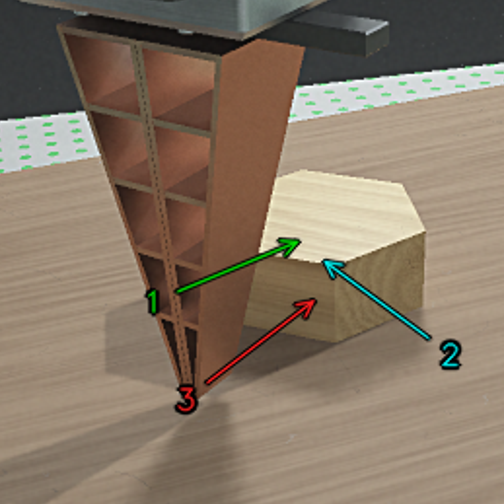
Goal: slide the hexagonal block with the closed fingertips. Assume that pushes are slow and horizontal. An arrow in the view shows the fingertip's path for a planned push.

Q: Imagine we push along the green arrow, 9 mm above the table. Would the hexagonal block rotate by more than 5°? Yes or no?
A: Yes
